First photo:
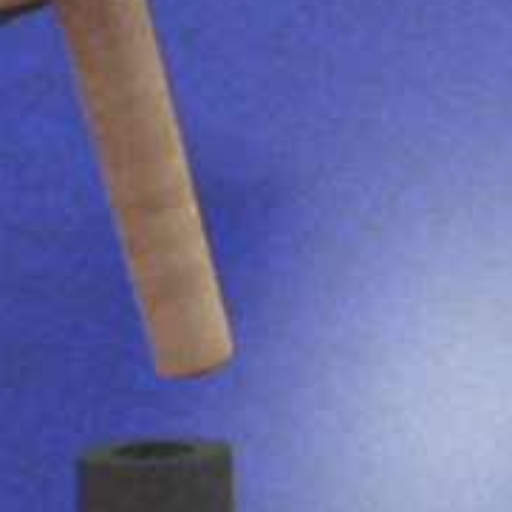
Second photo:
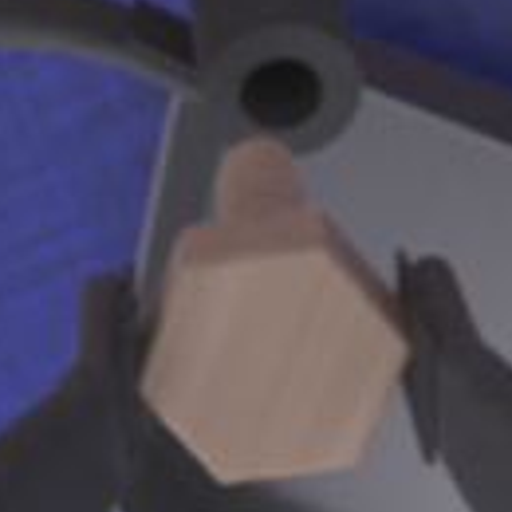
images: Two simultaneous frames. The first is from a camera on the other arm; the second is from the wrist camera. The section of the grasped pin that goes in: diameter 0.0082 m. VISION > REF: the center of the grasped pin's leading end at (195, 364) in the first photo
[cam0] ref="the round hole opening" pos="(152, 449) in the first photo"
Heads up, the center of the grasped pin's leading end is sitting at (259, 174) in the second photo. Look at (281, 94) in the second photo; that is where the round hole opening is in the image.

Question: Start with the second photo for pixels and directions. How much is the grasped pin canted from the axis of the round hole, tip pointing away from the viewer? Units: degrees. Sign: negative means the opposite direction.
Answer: +18.2
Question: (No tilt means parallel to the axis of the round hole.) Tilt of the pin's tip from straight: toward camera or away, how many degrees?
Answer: Away, 18.2°
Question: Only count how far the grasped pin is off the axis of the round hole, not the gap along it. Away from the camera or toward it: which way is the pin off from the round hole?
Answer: away
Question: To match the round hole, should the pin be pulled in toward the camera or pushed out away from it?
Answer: Pulled in
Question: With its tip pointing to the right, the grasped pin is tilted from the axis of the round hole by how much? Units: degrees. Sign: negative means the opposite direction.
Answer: +1.3
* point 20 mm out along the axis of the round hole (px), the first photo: (145, 261)
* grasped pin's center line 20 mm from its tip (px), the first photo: (145, 180)
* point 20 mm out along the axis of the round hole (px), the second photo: (302, 207)
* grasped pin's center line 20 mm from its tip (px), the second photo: (263, 240)
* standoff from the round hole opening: 9.1 mm
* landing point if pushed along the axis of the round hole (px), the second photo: (251, 125)
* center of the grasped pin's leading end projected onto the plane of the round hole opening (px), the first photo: (197, 448)
